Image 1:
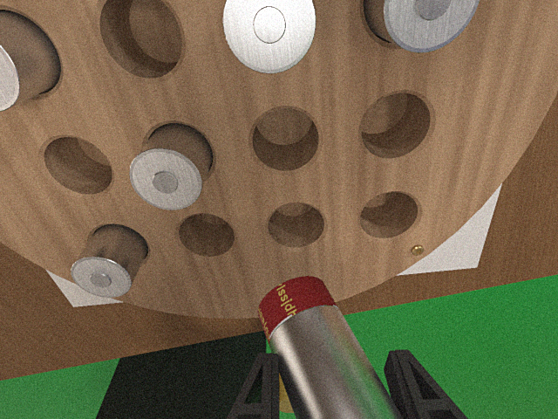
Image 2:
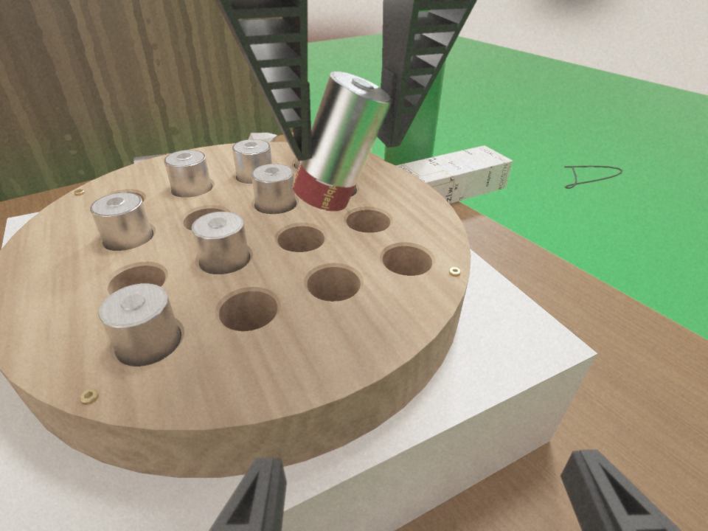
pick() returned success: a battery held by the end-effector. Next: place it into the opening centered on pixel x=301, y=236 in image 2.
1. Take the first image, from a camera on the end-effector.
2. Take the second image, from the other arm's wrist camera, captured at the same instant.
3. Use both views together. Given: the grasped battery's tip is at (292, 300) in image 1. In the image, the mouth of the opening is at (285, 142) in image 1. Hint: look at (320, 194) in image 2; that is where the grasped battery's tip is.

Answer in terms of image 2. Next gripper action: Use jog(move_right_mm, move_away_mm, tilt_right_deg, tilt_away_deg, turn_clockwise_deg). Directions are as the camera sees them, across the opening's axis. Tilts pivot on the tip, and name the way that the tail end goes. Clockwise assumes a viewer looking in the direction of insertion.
jog(-10.6, 37.8, -21, 1, 0)
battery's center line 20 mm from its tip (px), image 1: (316, 351)
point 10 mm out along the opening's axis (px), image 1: (286, 153)
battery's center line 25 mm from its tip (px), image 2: (339, 144)
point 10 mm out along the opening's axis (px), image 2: (300, 222)
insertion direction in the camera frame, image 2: [-0.02, 0.79, 0.62]
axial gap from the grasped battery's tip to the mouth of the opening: 47.7 mm
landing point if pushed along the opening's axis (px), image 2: (322, 277)
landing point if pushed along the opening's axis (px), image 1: (287, 220)
